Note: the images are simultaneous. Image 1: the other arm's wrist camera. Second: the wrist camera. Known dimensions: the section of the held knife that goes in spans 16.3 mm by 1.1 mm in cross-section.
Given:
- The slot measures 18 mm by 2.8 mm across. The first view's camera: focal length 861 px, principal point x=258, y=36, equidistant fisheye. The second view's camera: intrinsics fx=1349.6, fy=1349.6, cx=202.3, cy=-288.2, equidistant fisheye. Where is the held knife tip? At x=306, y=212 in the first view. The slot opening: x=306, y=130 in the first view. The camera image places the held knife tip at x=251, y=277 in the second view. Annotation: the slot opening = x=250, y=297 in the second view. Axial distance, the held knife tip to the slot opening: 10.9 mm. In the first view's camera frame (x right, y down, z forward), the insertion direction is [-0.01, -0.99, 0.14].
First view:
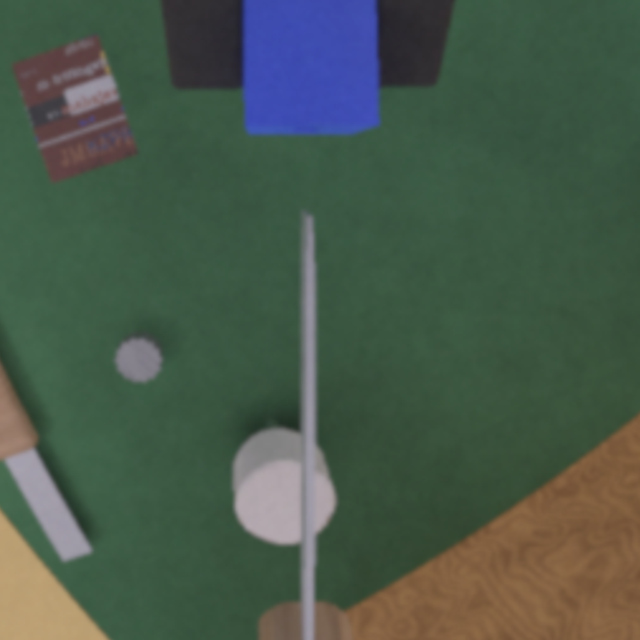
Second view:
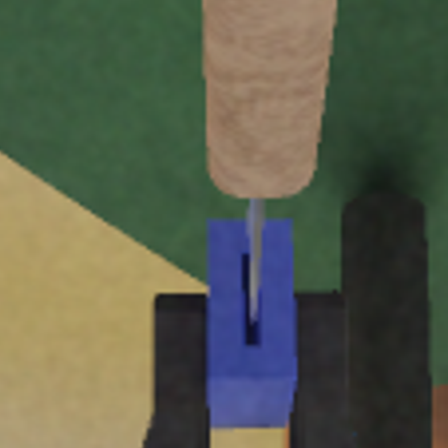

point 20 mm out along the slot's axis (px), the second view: x=252, y=260
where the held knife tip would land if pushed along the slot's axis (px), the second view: x=250, y=297
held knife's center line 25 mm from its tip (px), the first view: x=307, y=396
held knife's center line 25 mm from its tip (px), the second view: x=254, y=225
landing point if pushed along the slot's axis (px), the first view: x=306, y=130
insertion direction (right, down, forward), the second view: [0.01, 0.68, 0.73]
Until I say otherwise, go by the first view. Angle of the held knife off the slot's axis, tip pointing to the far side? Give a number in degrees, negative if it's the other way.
0
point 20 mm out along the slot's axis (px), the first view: x=307, y=281
